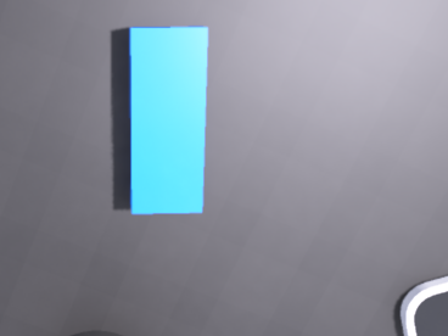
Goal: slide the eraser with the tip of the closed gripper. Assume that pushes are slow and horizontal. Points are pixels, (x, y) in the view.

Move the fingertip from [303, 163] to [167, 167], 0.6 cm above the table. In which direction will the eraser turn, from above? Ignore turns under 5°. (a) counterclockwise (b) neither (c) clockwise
c
